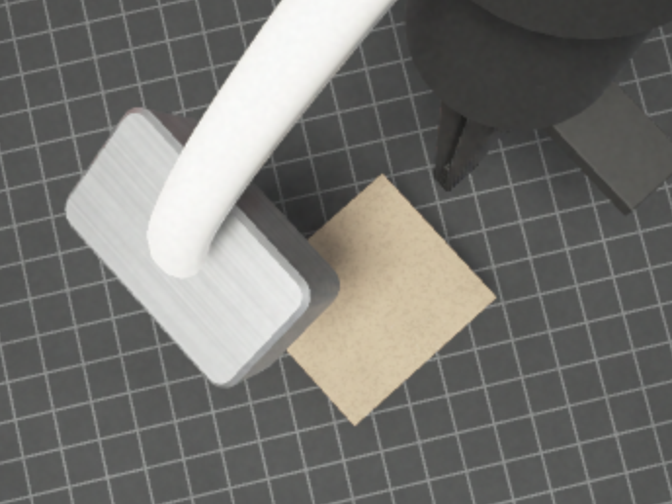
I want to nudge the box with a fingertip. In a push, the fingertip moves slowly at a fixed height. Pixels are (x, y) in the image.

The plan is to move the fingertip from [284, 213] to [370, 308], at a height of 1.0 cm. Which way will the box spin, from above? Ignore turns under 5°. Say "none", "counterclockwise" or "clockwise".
none
